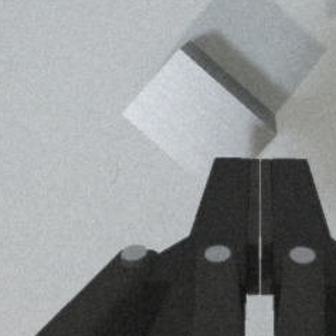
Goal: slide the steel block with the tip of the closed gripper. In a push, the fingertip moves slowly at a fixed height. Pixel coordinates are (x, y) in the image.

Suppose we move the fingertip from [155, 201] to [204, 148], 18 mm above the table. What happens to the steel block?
It slides, and turns counterclockwise by about 35° (seen from above).
